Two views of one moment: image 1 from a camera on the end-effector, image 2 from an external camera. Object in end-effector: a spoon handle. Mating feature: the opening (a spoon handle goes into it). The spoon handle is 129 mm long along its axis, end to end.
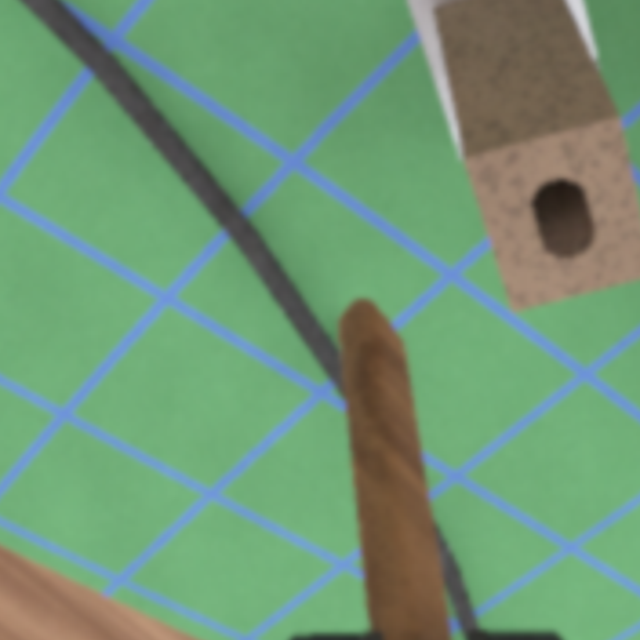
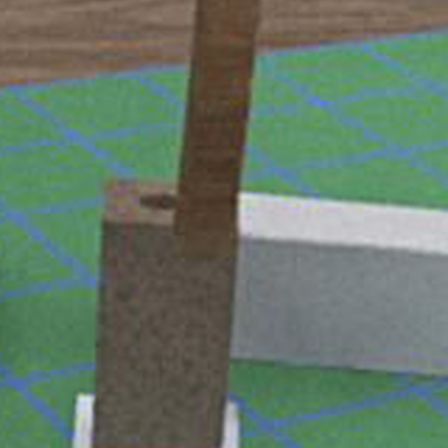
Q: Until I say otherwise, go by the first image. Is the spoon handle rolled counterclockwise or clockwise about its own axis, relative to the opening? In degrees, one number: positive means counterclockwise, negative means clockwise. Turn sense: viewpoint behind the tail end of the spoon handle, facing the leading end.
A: +16
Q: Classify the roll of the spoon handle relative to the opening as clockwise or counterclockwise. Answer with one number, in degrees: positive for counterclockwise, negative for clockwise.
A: +16
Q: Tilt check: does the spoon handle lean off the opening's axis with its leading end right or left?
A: left
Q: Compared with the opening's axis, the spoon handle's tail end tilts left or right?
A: right
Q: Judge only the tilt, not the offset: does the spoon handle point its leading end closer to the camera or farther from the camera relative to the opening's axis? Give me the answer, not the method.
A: closer
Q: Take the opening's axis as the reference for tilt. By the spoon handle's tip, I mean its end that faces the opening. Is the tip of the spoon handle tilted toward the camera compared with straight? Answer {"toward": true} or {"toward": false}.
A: {"toward": true}
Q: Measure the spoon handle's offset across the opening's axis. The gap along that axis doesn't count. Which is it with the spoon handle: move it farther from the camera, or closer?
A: Move it closer to the camera, 7.8 mm.
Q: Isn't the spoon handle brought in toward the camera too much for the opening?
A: No
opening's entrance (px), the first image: (563, 219)
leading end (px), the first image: (368, 315)
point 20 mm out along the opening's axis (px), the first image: (596, 327)
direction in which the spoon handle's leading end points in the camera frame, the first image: [-0.10, -0.74, 0.66]
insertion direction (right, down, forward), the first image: [-0.06, -0.73, 0.68]
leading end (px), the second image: (201, 257)
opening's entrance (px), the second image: (171, 202)
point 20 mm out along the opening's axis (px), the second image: (178, 88)
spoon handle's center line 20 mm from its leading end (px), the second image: (214, 136)
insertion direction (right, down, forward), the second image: [-0.10, 0.88, 0.46]
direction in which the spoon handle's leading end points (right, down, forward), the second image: [-0.13, 0.90, 0.42]
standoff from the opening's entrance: 1.7 mm
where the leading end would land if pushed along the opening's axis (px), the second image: (200, 267)
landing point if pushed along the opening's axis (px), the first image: (368, 306)
